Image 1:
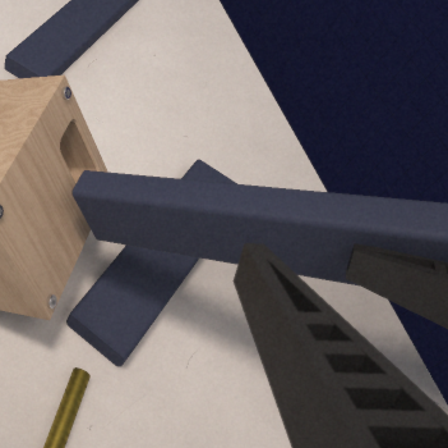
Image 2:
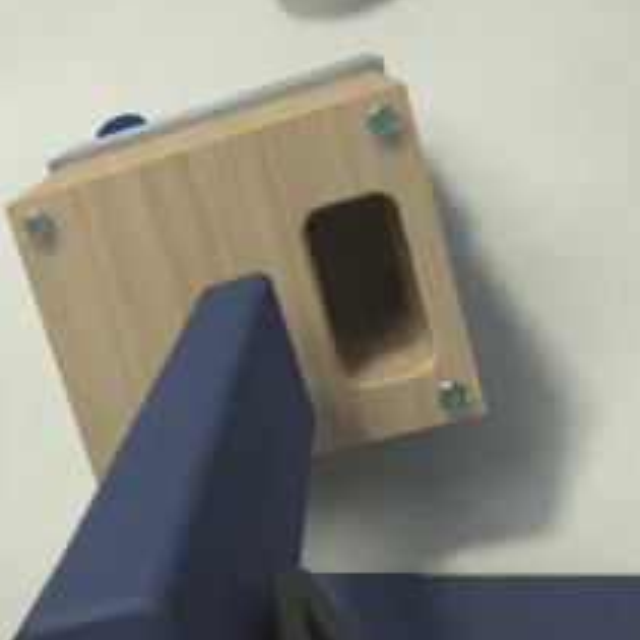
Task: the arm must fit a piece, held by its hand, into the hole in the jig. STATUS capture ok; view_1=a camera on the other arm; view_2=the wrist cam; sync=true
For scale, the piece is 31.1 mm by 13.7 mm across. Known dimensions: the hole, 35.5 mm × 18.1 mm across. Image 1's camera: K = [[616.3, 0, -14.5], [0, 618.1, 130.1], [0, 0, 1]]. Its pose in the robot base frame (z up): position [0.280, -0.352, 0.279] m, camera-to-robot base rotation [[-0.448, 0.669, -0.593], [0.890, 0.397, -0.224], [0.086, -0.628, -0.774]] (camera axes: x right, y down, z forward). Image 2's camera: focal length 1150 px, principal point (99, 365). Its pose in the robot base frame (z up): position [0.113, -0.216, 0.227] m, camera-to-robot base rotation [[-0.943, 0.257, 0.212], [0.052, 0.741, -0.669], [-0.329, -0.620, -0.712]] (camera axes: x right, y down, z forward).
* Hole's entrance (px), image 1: (80, 160)
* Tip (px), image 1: (89, 205)
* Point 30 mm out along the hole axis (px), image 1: (144, 161)
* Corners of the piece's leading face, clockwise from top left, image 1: (83, 170), (106, 217), (96, 238), (71, 192)
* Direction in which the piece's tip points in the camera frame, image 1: [-0.75, -0.04, 0.66]
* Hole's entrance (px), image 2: (370, 292)
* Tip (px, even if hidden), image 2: (258, 356)
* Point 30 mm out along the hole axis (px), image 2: (385, 331)
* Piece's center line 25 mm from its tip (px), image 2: (246, 400)
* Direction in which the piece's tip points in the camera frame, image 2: [0.21, -0.30, 0.93]
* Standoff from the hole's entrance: 12.2 mm
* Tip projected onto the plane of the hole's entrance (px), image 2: (258, 339)
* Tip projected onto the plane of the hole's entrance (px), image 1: (64, 203)
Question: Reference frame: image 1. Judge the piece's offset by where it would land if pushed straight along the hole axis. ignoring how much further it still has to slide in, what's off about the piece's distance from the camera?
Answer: it's too close
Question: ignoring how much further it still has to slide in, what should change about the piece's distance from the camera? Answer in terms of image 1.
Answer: make it farther
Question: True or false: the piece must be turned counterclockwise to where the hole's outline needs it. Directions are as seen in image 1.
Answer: False
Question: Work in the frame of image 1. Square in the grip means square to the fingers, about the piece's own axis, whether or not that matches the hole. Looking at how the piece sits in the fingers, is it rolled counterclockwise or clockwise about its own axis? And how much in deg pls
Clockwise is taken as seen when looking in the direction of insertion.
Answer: Counterclockwise, 21 degrees
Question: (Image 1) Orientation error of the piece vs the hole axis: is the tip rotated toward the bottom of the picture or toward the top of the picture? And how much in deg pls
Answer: Up, 3 degrees
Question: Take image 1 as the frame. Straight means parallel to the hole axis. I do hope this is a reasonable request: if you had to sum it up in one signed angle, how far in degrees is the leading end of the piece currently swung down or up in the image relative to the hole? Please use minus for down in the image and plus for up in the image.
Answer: +3°
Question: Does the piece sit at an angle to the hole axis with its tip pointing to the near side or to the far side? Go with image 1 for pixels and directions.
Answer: Far side
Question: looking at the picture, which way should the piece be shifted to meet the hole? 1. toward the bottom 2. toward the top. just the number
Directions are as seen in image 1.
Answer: 2
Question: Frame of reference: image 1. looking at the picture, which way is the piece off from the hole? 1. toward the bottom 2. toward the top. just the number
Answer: 1
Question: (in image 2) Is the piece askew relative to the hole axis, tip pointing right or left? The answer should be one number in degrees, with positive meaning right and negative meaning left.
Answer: +4
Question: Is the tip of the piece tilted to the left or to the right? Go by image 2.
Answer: The tip is tilted to the right.
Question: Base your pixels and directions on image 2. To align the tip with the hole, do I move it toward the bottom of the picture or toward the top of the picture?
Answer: Up
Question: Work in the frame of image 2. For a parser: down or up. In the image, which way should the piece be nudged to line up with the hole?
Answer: up
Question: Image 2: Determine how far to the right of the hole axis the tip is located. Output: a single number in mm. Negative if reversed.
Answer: -20.7
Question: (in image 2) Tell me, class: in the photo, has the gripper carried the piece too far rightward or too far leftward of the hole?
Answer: It has carried it too far leftward.
